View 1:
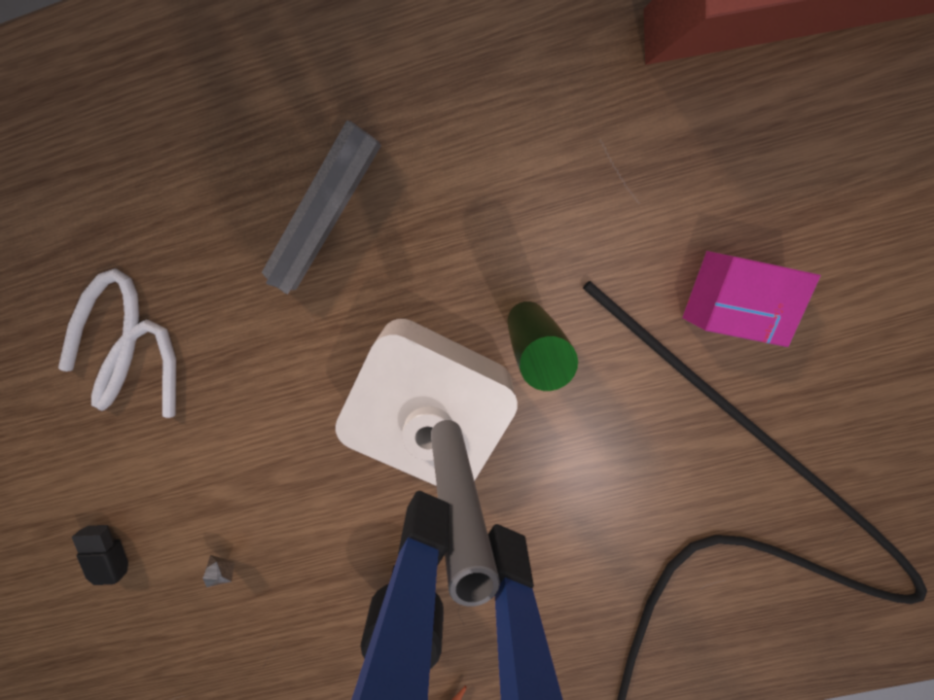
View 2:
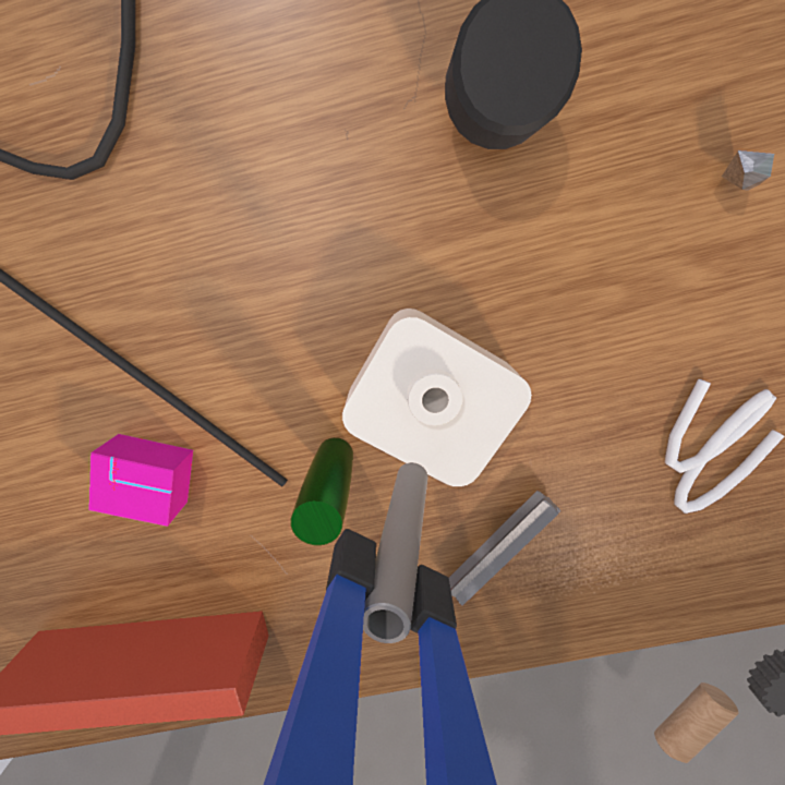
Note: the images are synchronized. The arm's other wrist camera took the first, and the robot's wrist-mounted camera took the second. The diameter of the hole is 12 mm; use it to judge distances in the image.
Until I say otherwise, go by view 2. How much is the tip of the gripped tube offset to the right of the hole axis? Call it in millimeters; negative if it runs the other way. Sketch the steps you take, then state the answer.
Tip at (412, 476), hole at (435, 400)
Gap along the axis ≈ 32.1 mm
Pushed straight in, it lands at (409, 441)
Its miss has a component of 32.2 px to the left
Scale that way ≈ 2.24 px/mm
Offset = 32.2 / 2.24 = 14.4 mm
So: -14.4
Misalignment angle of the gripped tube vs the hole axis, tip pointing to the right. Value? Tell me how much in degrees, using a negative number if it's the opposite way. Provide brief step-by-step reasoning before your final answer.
Tip at (412, 476)
50 mm back along its center line: (396, 564)
If it were straight, that would be at (420, 566)
The difference has a component of 23.4 px to the left
At about 3.6 px/mm, that's 23.4 / 3.6 = 6.5 mm
Its back end leans asin(6.5 / 50) = 7° that way, so its tip points to the right
So: 7
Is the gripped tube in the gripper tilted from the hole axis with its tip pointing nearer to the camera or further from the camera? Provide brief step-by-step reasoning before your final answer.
Tip at (412, 476)
50 mm back along its center line: (396, 564)
If it were straight, that would be at (420, 566)
The difference has a component of 4.9 px nearer to the camera
At about 2.99 px/mm, that's 4.9 / 2.99 = 1.6 mm
Its back end leans asin(1.6 / 50) = 2° that way, so its tip points further from the camera
So: Further
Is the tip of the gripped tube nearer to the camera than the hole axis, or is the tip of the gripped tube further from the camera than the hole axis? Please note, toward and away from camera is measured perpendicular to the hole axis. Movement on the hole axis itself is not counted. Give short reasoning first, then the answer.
View 2: tip at (412, 476), hole at (435, 400)
View 1: tip at (446, 433), hole at (427, 438)
Let g be the gap along the axis, d the offset away from view 2's camera, and s the offset to the right in view 2
s ≈ -14.4 mm
In view 2 it looks 25.8 mm out along the axis: 0.35 g + 0.93 d + 0.1 s = 25.8
In view 1 it looks -2.5 mm out along the axis: 0.5 g - 0.8 d + 0.33 s = -2.5
Solving: g = 32.1 mm, d = 17.2 mm
So: Further
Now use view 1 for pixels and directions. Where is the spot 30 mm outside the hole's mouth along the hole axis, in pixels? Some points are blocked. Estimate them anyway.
(421, 476)
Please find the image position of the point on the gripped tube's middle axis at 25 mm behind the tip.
(453, 472)
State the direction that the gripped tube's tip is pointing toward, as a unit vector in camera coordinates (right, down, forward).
[-0.13, -0.32, 0.94]
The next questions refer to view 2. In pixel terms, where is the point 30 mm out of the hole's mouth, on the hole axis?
(442, 427)
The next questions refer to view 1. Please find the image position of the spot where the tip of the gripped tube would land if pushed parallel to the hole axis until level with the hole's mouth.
(449, 398)
